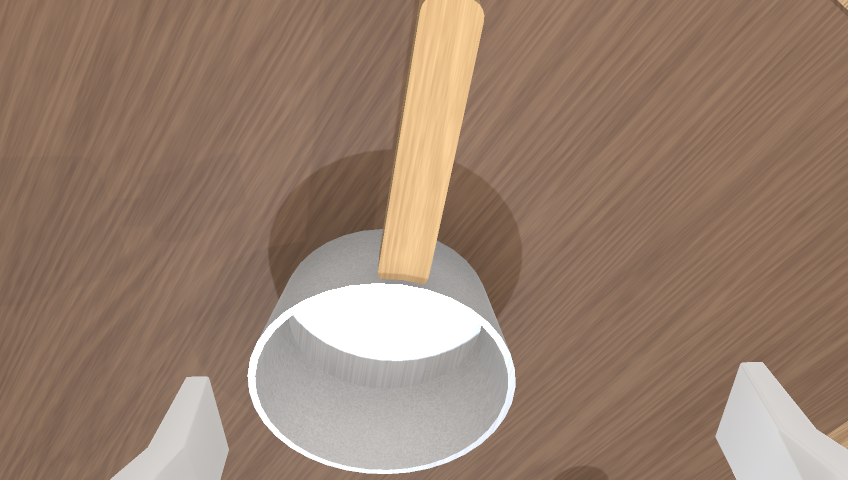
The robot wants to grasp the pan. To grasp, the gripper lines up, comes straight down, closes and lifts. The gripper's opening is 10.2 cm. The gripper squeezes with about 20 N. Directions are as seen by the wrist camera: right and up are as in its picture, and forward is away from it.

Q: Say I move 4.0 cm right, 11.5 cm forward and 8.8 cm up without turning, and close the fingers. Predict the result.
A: A finger hits the pan on the way in.

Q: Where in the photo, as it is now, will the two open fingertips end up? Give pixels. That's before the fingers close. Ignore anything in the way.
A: (422, 98) and (693, 92)

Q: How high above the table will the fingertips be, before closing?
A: 4.3 cm

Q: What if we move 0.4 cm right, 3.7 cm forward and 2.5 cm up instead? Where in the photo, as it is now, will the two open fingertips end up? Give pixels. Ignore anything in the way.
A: (278, 279) and (674, 269)

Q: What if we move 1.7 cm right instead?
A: (305, 415) and (812, 401)

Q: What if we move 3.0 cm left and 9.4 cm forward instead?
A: (217, 341) and (513, 334)

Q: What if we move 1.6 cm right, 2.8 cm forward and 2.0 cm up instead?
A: (322, 303) and (741, 292)

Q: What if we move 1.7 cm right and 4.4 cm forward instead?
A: (333, 371) and (712, 361)
